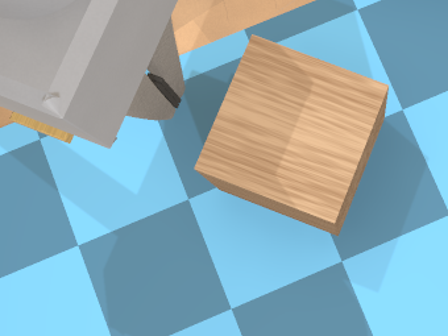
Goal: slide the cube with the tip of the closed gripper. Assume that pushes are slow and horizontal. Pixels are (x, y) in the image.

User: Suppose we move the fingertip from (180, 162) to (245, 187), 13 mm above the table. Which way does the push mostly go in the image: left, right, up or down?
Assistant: right

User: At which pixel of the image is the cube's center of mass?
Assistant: (298, 141)

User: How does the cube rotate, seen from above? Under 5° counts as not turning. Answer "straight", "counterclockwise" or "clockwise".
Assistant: counterclockwise
